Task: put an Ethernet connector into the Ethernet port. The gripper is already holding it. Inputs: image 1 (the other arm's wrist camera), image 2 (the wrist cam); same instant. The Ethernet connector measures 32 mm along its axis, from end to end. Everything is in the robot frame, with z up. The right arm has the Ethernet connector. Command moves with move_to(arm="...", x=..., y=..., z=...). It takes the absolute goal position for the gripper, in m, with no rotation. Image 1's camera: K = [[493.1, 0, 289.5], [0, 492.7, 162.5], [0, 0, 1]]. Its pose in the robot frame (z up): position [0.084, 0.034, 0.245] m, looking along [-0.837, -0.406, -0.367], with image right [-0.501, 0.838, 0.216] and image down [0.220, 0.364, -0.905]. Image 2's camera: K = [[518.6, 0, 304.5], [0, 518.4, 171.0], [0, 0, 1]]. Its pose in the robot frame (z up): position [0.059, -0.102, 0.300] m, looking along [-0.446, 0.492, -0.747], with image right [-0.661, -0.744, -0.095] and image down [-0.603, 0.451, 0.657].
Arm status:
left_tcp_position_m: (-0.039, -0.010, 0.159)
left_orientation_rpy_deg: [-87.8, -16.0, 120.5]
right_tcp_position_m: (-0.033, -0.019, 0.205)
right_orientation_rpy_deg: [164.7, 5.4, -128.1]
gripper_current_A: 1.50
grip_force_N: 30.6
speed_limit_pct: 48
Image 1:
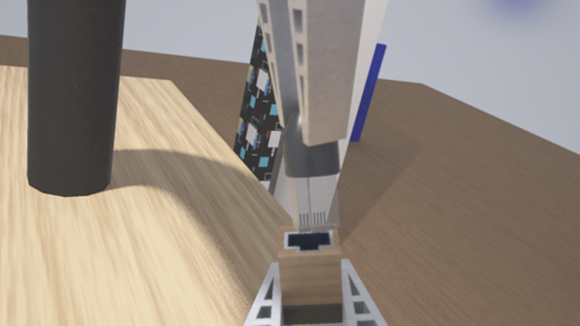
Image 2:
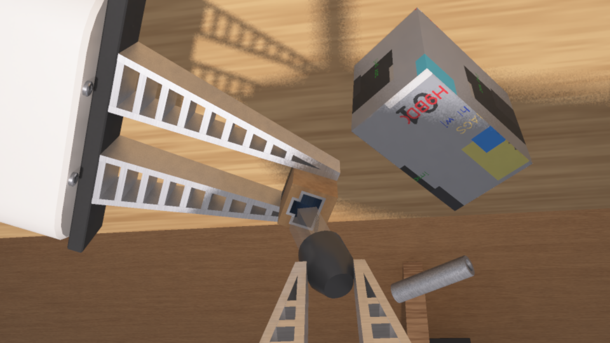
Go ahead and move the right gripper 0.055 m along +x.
move_to(arm="right", x=0.022, y=-0.019, z=0.205)
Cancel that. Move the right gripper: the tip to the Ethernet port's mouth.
move_to(arm="right", x=-0.032, y=-0.020, z=0.201)
